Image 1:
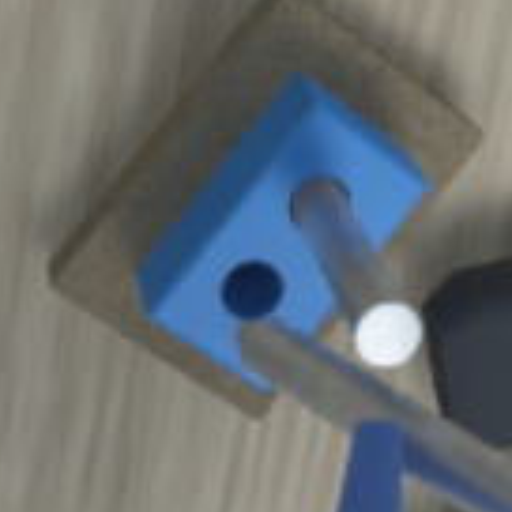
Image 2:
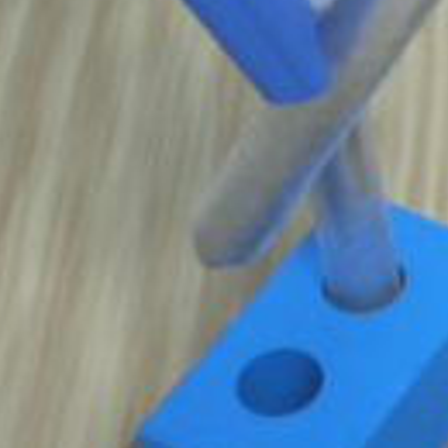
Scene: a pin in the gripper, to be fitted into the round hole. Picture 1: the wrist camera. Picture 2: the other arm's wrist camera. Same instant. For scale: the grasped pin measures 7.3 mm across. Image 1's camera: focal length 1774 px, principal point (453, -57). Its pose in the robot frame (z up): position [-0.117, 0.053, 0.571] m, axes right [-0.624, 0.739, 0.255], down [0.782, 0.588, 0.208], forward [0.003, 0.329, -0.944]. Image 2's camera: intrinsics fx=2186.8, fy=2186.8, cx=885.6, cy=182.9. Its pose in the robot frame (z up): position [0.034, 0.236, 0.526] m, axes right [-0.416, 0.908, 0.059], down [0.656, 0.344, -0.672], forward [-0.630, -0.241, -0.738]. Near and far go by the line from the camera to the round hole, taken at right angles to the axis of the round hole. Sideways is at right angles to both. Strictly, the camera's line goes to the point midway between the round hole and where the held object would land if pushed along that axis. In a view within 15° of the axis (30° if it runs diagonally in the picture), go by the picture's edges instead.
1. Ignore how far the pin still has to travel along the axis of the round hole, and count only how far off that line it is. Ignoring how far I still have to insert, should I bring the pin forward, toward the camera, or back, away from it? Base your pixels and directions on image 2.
I should bring it forward.
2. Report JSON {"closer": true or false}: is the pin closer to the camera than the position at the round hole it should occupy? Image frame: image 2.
{"closer": false}
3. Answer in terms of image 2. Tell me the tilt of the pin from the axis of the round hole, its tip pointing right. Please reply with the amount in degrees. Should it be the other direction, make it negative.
-30
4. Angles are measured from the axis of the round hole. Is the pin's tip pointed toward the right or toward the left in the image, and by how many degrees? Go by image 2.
Toward the left, 30°
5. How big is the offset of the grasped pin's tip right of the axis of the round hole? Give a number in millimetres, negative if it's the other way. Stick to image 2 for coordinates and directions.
-3.5
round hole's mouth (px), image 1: (252, 290)
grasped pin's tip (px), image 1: (242, 330)
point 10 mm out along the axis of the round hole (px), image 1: (263, 321)
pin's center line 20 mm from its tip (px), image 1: (351, 399)
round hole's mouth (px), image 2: (279, 382)
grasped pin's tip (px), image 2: (209, 258)
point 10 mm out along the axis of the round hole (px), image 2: (264, 318)
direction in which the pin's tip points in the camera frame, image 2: [-0.57, 0.58, 0.59]
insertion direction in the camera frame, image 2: [-0.06, 0.67, 0.74]
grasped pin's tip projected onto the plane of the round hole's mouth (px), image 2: (238, 370)
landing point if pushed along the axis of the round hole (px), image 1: (223, 277)
